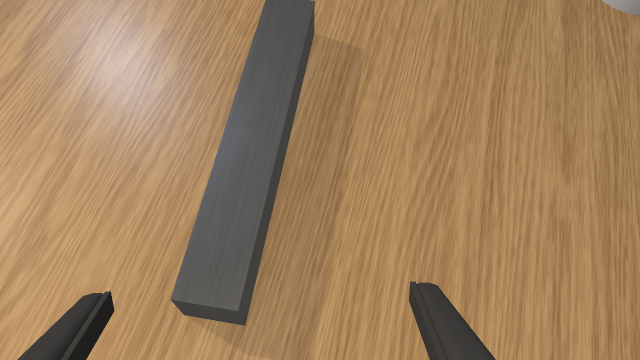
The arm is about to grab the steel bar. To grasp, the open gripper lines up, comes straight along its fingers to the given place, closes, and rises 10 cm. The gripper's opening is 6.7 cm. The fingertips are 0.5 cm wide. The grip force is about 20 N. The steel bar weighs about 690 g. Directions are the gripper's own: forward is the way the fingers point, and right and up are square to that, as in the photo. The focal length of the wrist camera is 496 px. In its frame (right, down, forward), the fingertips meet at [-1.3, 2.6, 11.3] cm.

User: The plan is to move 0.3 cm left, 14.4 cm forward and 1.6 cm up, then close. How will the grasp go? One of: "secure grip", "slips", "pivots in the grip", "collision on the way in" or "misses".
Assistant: secure grip
